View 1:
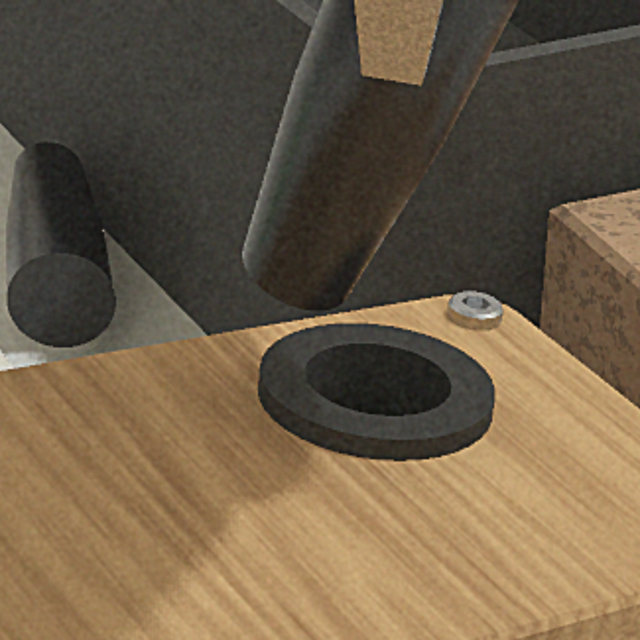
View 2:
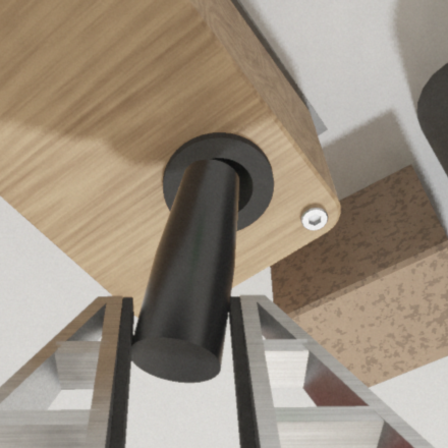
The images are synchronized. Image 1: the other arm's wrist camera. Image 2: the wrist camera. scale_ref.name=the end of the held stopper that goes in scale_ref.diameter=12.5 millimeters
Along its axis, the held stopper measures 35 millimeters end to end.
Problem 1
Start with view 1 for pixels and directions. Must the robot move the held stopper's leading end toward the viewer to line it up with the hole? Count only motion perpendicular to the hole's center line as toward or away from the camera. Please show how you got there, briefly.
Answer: View 1: tip at [296, 270], hole at [378, 378]
View 2: tip at [211, 179], hole at [218, 188]
Let g be the gap along the axis, d the offset away from view 1's camera, and s the offset to the right in view 1
s ≈ -7.9 mm
In view 1 it looks 7.9 mm out along the axis: 0.88 g + 0.47 d + 0.01 s = 7.9
In view 2 it looks -1.0 mm across the axis (right is positive): 1.0 d - 0.02 s = -1.0
Solving: g = 9.7 mm, d = -1.2 mm
=> no
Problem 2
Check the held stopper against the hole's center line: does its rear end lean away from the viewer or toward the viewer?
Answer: toward
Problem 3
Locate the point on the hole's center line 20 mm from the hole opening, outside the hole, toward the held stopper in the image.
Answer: [403, 161]
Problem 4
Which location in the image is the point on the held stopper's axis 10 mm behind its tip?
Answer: [338, 178]
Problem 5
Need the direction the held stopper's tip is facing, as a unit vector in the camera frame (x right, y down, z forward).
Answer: [-0.43, 0.58, 0.70]
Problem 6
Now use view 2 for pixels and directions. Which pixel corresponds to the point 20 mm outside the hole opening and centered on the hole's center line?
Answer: [224, 253]
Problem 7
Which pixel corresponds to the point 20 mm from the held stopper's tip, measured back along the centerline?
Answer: [191, 276]
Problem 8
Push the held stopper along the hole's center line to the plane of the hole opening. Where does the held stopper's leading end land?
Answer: [209, 151]
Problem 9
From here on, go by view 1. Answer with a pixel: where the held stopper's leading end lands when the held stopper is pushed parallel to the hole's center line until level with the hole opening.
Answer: [287, 374]
